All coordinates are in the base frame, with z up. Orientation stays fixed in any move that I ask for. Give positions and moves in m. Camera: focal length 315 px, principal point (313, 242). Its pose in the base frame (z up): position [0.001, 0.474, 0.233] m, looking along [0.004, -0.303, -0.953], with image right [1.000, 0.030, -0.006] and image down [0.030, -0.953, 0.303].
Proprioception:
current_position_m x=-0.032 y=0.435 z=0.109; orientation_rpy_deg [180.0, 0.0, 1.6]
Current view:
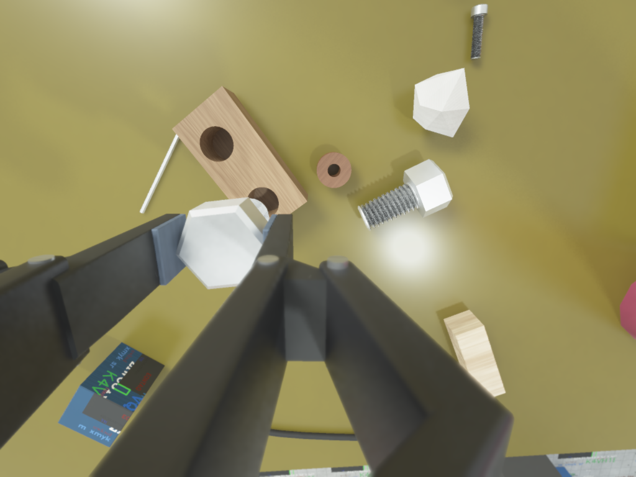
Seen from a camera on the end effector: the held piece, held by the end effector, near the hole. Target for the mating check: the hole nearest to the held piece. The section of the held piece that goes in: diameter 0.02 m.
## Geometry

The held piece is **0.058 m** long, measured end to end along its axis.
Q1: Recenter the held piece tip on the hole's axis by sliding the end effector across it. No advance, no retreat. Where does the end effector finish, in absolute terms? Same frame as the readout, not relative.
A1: x=-0.032 y=0.435 z=0.109

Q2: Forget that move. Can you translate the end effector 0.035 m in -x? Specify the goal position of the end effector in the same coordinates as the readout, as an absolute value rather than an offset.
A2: x=-0.067 y=0.435 z=0.109
